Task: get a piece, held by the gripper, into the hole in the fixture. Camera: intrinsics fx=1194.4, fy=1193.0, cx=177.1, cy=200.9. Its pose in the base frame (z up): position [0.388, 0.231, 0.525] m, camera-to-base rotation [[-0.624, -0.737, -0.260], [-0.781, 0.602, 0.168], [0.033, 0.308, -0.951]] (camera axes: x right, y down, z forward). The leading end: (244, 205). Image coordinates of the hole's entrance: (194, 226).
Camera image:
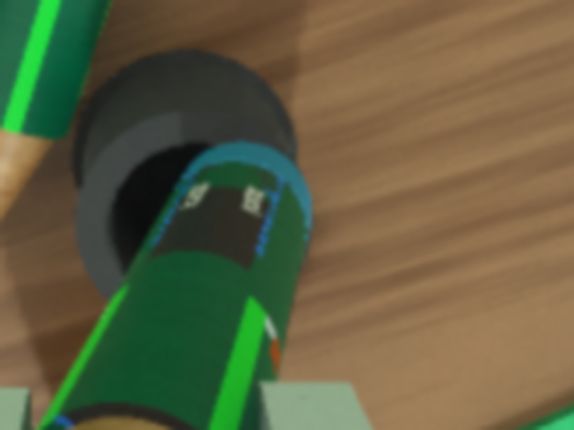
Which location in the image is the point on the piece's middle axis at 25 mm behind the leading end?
(217, 277)

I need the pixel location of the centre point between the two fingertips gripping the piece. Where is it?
(145, 417)

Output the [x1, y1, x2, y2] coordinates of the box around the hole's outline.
[110, 145, 278, 303]

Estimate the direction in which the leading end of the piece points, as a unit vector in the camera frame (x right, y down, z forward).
[0.17, -0.31, 0.93]

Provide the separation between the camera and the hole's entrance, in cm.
16.3 cm

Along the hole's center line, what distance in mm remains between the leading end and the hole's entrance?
7.8 mm

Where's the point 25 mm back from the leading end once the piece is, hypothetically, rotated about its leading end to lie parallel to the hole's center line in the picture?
(264, 276)

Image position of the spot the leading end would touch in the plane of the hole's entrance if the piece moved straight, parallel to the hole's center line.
(239, 187)

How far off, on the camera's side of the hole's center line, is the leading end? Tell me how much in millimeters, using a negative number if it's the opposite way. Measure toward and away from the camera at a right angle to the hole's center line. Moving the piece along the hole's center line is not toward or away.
4.1

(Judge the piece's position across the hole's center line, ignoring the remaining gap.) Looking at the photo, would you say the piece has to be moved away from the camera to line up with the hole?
Yes

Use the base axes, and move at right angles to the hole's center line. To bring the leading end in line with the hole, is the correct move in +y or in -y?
+y

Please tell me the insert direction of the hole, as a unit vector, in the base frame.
[0.00, 0.00, -1.00]

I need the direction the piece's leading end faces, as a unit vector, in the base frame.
[-0.12, -0.17, -0.98]

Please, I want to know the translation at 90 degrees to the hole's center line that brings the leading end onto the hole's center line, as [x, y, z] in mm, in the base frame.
[-0.5, 8.2, 0.0]

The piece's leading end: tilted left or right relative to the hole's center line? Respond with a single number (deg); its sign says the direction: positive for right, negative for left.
11.7

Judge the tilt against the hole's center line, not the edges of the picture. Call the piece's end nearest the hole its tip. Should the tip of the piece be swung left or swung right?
It should be swung left.
